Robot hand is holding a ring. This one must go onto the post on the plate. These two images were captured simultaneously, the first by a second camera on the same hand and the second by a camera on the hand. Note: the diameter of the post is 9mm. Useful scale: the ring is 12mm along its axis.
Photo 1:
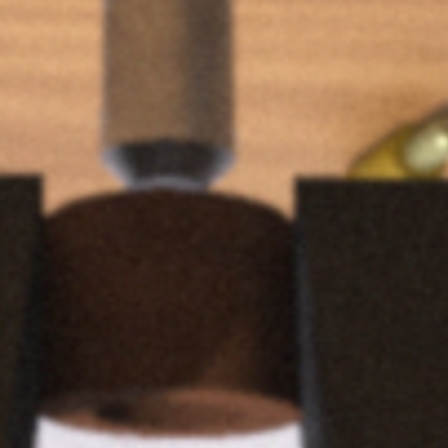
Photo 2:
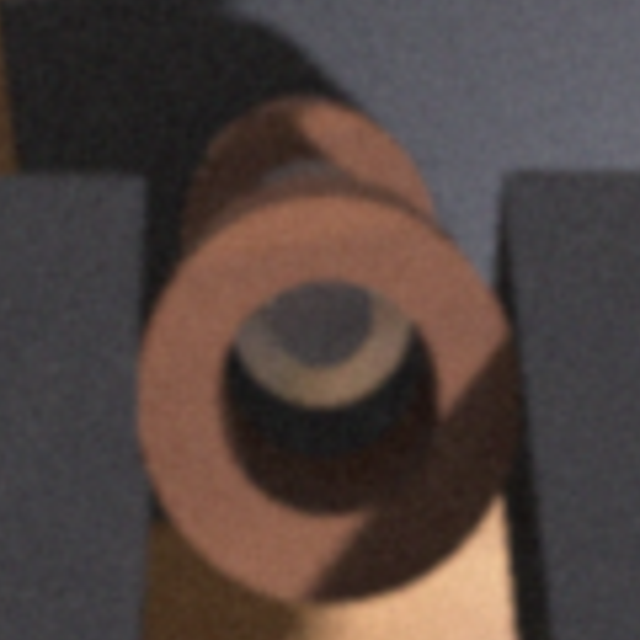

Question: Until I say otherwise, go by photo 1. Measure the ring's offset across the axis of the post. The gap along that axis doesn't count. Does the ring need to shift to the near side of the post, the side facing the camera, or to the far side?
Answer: far

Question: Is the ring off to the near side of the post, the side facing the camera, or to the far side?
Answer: near
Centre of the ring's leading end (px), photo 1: (168, 223)
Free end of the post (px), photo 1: (168, 189)
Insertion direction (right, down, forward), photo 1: [0.03, -0.87, 0.49]
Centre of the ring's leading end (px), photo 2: (322, 351)
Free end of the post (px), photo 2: (321, 314)
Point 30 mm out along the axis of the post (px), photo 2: (341, 438)
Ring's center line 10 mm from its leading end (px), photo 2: (327, 389)
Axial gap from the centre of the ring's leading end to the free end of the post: 3 mm
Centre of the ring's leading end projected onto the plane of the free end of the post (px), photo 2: (321, 343)
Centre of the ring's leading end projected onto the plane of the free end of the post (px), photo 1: (168, 183)

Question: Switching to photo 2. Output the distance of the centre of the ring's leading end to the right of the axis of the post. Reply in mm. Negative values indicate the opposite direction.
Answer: 0
